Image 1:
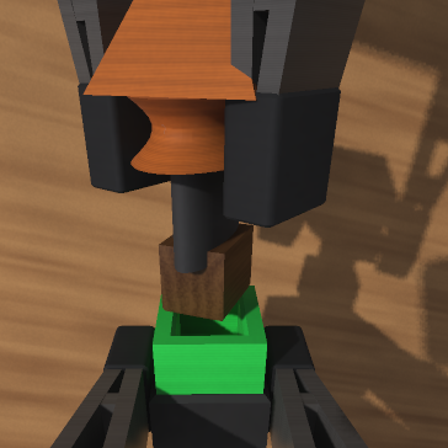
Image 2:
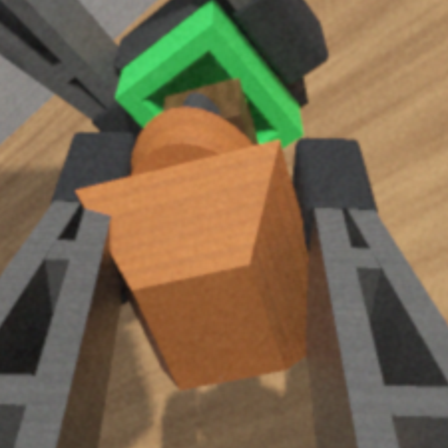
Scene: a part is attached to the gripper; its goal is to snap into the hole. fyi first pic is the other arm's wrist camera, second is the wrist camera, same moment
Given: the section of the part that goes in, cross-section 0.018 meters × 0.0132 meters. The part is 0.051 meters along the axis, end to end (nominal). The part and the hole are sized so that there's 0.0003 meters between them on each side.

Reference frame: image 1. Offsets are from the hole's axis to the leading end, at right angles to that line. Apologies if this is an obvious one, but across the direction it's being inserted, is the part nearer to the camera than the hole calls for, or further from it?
further
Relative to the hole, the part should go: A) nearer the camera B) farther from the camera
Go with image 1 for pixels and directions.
A
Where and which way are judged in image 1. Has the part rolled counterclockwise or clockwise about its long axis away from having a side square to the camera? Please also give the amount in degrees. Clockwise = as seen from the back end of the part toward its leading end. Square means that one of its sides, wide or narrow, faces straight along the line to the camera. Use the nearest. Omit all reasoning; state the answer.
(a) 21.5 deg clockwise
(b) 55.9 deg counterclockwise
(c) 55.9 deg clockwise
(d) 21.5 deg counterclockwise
a
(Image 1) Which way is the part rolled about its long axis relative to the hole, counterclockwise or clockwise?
clockwise
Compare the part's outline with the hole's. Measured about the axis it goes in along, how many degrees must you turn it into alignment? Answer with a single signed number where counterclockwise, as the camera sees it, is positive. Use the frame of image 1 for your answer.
+22.0 degrees
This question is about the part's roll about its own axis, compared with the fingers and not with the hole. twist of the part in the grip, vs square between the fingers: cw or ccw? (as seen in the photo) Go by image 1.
ccw
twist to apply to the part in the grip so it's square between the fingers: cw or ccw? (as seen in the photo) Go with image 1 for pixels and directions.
cw
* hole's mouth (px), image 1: (209, 311)
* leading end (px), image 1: (208, 298)
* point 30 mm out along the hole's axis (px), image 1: (209, 161)
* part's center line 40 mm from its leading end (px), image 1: (208, 80)
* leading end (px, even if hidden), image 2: (217, 129)
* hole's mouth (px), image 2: (210, 117)
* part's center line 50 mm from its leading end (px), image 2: (212, 326)
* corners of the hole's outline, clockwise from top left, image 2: (147, 101), (208, 56), (272, 132), (213, 172)
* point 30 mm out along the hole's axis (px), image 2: (207, 213)
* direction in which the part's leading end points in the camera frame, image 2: [0.02, -0.59, 0.81]
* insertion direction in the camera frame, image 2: [0.02, -0.59, 0.81]
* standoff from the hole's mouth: 2.3 mm
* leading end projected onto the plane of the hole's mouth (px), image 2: (217, 123)
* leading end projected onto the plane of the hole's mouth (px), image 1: (208, 308)
